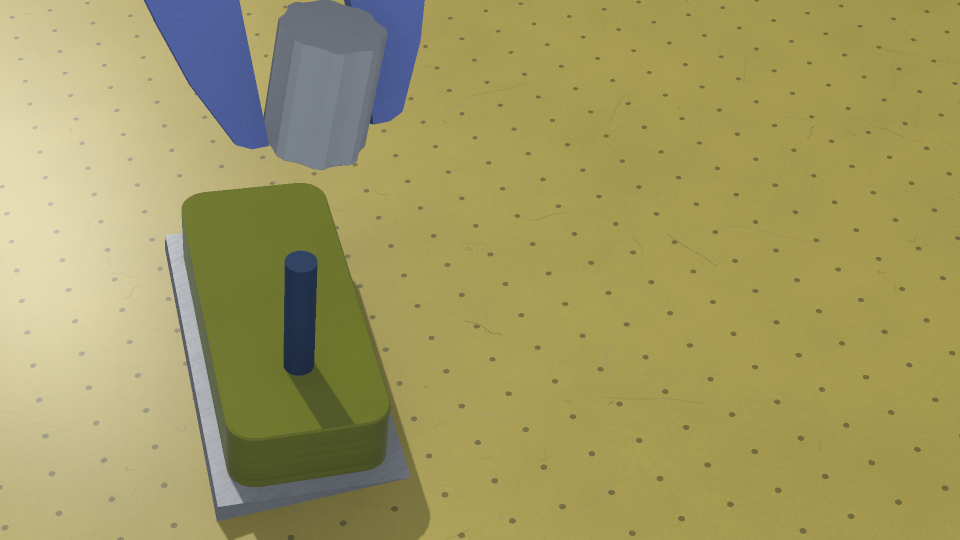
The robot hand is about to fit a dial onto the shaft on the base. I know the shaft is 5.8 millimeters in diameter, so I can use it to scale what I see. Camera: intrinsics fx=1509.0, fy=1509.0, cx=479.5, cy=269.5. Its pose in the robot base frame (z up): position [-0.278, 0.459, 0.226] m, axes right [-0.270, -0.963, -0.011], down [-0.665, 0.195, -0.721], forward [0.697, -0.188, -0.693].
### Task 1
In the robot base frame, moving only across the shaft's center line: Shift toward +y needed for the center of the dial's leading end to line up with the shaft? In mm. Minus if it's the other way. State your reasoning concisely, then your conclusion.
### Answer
Move to the right ≈ -1.5 mm, along [-0.21, -0.97, -0.11]
Move further from the camera ≈ -0.4 mm, along [0.98, -0.20, -0.02]
y: -1.5 × -0.97 + -0.4 × -0.2 = 1.5 mm
Final answer: 1.5
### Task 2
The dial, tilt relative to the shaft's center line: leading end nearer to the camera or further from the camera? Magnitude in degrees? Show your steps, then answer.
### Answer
If it were straight, the dial would be seen about 52° from end-on
It's seen about 58° from end-on
Its tail end leans 58 - 52 = 6° further from the camera, so its leading end points nearer to the camera
Final answer: Nearer, 6 degrees
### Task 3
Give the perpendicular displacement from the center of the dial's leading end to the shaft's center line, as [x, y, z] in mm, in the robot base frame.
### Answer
[-0.1, 1.5, 0.2]
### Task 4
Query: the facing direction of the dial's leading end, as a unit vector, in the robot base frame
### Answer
[-0.06, 0.25, -0.97]
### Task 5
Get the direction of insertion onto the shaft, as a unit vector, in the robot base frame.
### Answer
[0.00, 0.11, -0.99]
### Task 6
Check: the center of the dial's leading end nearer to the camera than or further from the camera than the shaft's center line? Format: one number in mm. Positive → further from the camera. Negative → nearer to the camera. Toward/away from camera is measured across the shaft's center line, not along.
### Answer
0.4
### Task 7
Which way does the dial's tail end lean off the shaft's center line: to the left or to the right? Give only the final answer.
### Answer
Right
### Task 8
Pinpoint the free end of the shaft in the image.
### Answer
[301, 261]
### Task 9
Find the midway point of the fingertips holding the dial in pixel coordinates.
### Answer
[319, 134]
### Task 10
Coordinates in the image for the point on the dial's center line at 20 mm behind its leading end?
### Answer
[331, 36]
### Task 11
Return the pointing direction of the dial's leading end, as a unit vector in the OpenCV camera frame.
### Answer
[-0.21, 0.78, 0.58]
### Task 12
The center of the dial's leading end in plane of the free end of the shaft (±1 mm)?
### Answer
No
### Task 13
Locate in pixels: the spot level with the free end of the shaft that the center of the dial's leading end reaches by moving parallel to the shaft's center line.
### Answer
[309, 260]
